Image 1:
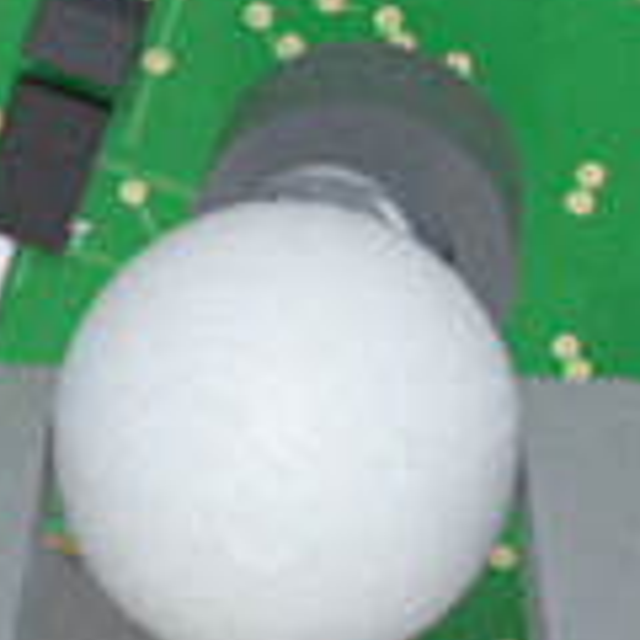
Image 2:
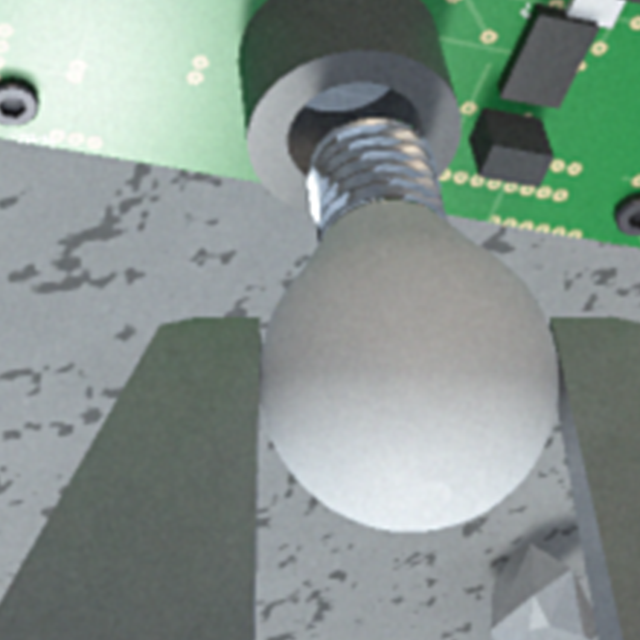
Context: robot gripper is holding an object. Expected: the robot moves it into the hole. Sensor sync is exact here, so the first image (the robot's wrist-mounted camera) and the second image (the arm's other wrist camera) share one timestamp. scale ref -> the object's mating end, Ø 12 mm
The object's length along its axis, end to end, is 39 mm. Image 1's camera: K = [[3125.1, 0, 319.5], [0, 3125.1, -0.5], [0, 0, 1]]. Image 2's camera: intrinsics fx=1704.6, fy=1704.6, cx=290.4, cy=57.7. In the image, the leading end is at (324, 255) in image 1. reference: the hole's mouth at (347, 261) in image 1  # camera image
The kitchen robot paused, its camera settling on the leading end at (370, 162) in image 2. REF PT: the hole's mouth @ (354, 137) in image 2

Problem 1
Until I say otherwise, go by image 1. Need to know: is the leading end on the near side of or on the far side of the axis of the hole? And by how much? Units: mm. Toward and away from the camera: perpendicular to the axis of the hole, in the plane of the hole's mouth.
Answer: 1 mm to the near side

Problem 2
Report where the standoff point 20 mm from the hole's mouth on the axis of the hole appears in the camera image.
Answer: (315, 393)

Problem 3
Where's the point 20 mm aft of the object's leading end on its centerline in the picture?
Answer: (296, 386)

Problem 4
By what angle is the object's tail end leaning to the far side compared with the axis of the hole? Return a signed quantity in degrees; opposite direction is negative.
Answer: -1

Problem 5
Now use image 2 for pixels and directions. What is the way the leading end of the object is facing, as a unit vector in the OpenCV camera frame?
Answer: [-0.08, -0.61, 0.79]

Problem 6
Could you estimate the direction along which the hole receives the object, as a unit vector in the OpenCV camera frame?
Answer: [-0.10, -0.60, 0.79]

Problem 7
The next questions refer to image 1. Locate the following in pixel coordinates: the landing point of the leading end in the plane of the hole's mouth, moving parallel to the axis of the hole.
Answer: (328, 241)

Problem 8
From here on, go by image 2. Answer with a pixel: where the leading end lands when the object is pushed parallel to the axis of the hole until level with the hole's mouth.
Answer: (367, 146)

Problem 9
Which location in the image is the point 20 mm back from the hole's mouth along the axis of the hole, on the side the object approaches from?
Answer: (384, 287)

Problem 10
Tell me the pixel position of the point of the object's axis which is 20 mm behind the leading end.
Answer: (397, 318)

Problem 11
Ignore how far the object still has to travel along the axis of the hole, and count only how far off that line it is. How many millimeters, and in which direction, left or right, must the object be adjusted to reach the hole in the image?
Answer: 1 mm, left

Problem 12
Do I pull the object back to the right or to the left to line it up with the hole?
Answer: left
